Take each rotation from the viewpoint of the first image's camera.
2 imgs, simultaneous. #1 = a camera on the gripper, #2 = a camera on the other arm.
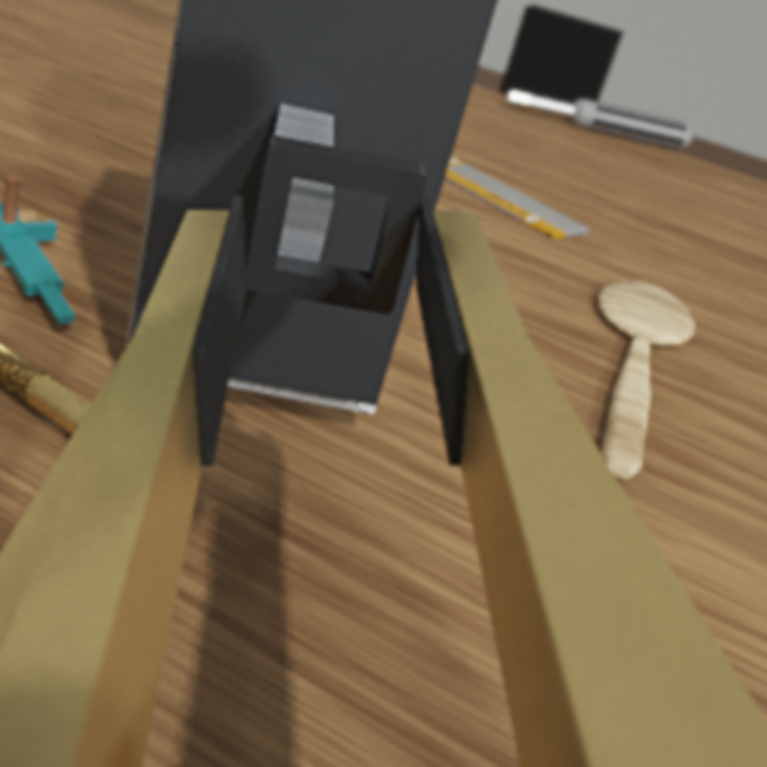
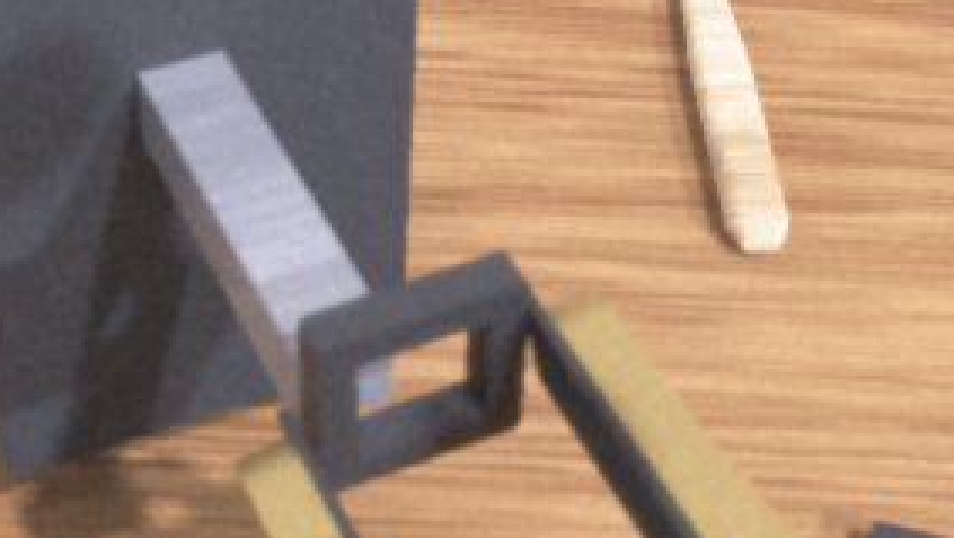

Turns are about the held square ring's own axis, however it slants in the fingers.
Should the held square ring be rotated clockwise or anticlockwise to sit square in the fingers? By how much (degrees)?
11 deg anticlockwise
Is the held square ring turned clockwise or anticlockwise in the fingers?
Clockwise
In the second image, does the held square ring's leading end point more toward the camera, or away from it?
Away
